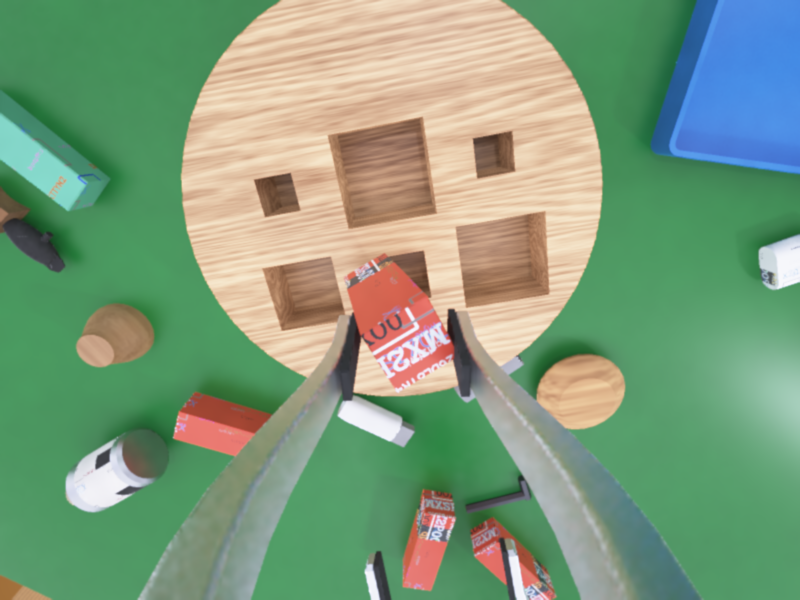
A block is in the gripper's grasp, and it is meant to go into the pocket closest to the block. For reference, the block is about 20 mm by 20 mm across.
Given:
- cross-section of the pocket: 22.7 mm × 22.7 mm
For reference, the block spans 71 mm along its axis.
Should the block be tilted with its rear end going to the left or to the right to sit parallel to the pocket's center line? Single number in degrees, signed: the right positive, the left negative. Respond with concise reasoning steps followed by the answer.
Tip at [375, 284]
50 mm back along its center line: [397, 321]
If it were straight, that would be at [366, 337]
The difference has a component of 29.4 px to the right
At about 3.18 px/mm, that's 29.4 / 3.18 = 9.2 mm
Its rear end leans asin(9.2 / 50) = 11° that way, so its tip points to the left
So: -11
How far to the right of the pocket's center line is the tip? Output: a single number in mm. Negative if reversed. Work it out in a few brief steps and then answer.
Tip at [375, 284], pocket at [403, 278]
Gap along the axis ≈ 10.7 mm
Pushed straight in, it lands at [376, 276]
Its miss has a component of 26.3 px to the left
Scale that way ≈ 2.22 px/mm
Offset = 26.3 / 2.22 = 11.8 mm
So: -11.8
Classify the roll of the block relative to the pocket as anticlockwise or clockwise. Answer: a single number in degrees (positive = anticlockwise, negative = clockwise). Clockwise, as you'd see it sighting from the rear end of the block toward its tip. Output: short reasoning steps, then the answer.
Across its tip, its midline runs from [355, 296] to [395, 272]
Matched to the pocket, that would run from [352, 289] to [398, 279]
So it's rolled about 18° anticlockwise
So: 18
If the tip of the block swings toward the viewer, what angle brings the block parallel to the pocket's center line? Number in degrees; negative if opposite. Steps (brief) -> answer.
Tip at [375, 284]
50 mm back along its center line: [397, 321]
If it were straight, that would be at [366, 337]
The difference has a component of 16.8 px toward the viewer
At about 2.87 px/mm, that's 16.8 / 2.87 = 5.9 mm
Its rear end leans asin(5.9 / 50) = 7° that way, so its tip points away from the viewer
So: 7
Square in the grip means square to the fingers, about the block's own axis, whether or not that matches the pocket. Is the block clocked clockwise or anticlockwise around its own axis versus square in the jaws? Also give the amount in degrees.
anticlockwise, 27°
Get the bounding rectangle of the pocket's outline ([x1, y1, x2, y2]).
[373, 250, 431, 305]
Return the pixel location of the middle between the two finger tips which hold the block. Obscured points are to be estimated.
[403, 323]
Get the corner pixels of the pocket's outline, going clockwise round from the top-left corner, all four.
[373, 259], [424, 250], [431, 297], [383, 305]
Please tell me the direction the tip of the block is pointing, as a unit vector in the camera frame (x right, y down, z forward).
[-0.19, -0.27, 0.94]
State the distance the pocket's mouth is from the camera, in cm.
18.9 cm
